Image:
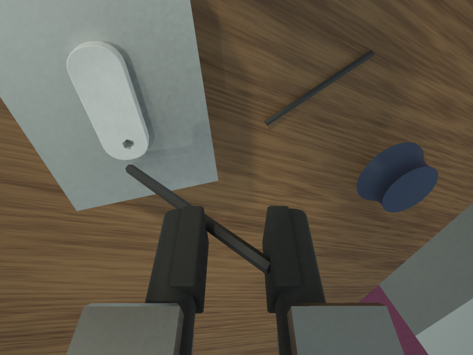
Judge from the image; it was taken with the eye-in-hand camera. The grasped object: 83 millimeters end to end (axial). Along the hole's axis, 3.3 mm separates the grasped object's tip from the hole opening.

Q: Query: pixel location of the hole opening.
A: (128, 144)
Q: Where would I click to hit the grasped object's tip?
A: (129, 168)
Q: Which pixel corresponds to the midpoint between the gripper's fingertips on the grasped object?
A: (235, 225)
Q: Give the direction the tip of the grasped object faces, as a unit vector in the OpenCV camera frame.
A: [-0.73, -0.37, 0.57]
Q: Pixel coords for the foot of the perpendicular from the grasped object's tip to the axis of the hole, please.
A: (128, 148)
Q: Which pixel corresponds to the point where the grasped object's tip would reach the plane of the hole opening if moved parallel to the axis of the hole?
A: (129, 164)
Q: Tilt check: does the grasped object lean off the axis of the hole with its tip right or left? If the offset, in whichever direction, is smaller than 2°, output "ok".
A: left
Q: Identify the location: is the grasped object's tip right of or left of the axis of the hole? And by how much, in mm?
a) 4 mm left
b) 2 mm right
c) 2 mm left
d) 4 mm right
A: b
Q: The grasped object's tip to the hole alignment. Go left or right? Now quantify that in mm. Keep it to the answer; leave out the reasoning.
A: 2 mm left
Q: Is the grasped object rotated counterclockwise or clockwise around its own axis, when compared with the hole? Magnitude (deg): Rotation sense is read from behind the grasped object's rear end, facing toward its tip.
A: Unclear from this view: somewhere between 18° clockwise and 9° counterclockwise. A closer look or another angle would help.
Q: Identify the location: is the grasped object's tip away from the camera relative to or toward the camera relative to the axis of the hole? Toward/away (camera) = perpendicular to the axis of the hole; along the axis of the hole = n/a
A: away
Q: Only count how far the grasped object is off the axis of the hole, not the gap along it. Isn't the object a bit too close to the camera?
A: No
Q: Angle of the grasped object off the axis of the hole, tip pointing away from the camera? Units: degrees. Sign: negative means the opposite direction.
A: 16
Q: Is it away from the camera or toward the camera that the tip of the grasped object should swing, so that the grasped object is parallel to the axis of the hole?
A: toward
